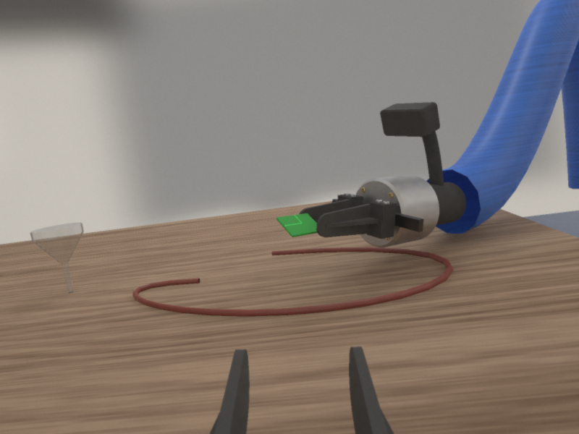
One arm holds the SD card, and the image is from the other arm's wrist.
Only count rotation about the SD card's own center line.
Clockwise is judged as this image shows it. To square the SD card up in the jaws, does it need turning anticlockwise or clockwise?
anticlockwise
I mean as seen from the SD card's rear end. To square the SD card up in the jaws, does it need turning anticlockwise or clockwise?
clockwise
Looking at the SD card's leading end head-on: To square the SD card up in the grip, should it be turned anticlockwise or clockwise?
anticlockwise
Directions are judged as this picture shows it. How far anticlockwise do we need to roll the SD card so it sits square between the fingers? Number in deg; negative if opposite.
25
